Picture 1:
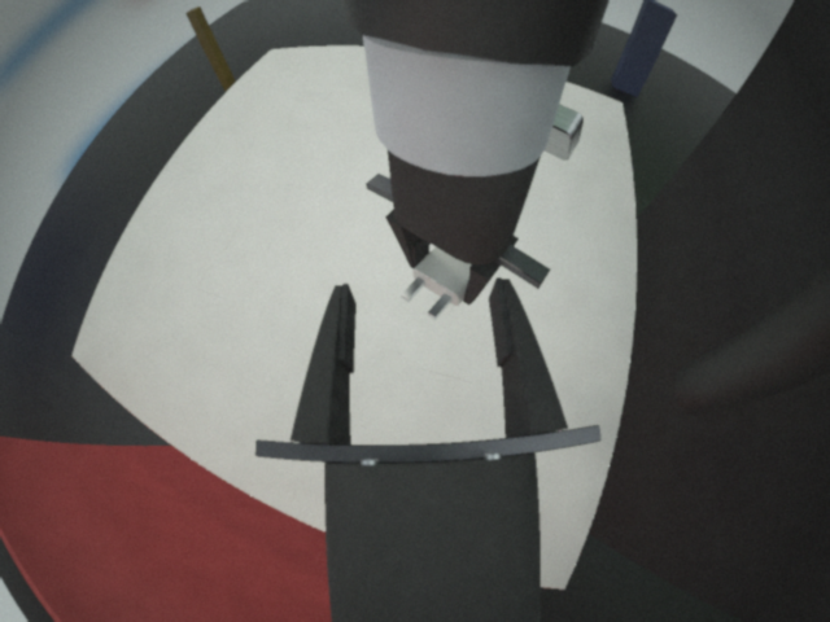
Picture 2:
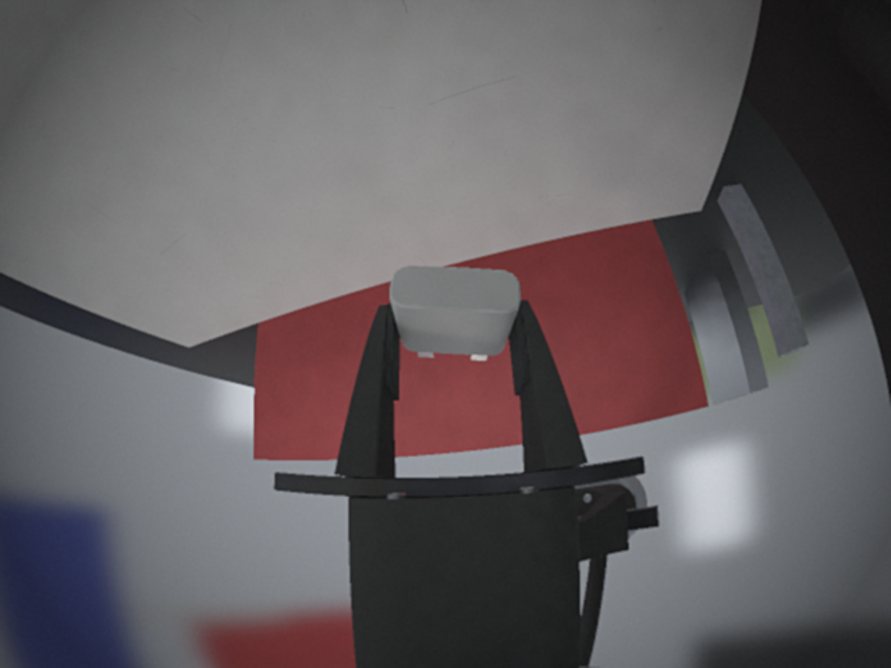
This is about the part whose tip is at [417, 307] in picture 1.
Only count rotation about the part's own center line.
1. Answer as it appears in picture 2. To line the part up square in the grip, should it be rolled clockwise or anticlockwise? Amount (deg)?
anticlockwise, 6 degrees
